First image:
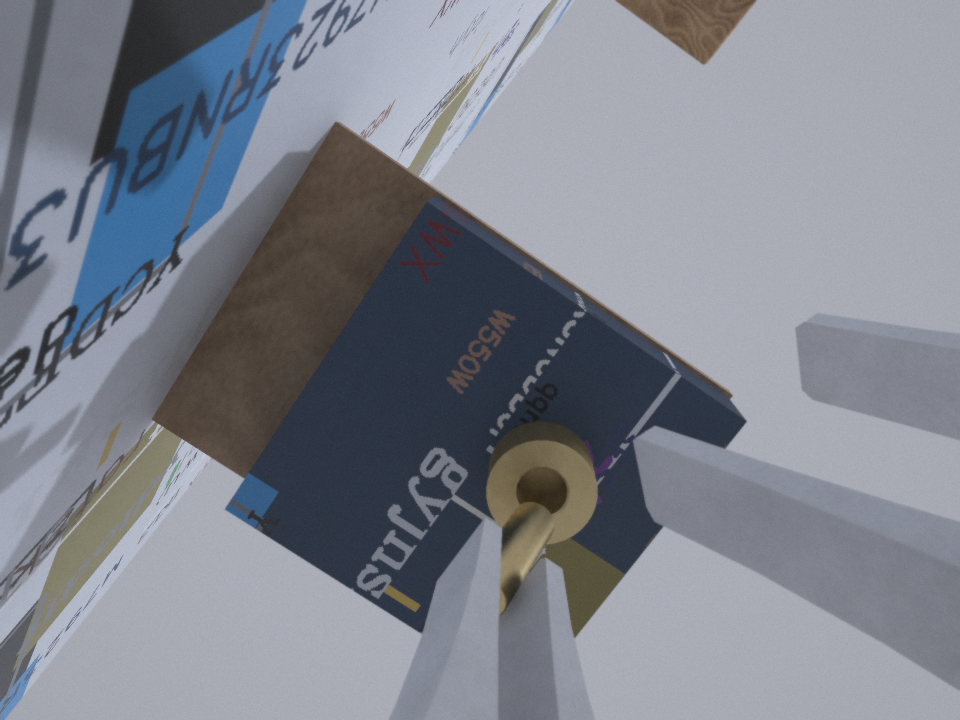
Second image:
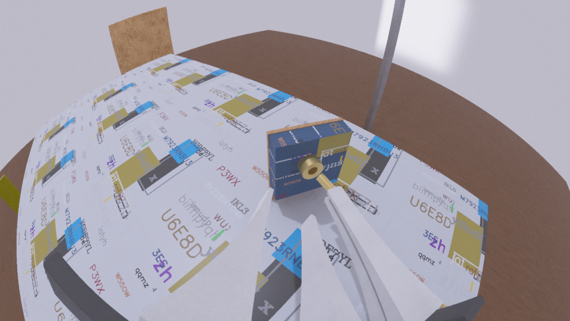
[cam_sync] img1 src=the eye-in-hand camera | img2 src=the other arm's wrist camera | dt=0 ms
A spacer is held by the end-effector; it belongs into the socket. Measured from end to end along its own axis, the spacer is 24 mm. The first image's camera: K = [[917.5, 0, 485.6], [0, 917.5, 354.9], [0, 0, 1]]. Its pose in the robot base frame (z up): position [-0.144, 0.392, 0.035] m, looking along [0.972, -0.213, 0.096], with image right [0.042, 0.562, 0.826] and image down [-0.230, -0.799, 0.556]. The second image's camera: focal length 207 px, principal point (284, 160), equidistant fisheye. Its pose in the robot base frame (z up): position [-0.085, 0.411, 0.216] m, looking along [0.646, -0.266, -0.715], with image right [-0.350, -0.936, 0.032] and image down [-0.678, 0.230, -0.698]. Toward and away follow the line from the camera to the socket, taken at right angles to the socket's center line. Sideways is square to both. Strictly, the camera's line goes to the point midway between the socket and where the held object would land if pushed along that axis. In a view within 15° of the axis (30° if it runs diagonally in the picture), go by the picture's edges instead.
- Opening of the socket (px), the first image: (541, 493)
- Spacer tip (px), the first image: (533, 521)
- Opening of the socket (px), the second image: (313, 171)
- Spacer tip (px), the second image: (319, 176)
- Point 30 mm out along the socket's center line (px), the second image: (328, 196)
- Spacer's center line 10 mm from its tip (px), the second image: (326, 184)
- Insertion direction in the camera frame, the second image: [-0.35, -0.68, 0.65]
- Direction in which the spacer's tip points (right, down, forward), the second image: [-0.60, -0.70, 0.37]
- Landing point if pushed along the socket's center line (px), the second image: (315, 170)
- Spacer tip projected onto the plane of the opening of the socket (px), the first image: (533, 505)

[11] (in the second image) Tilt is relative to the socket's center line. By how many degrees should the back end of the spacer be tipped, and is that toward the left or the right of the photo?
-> 10.2°, toward the left.

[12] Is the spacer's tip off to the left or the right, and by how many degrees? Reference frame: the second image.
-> The left, 10.2°

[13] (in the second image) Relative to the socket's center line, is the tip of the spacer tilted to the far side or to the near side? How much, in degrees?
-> Near side, 19.1°

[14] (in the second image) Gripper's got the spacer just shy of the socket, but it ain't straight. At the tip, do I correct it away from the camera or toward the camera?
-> Away
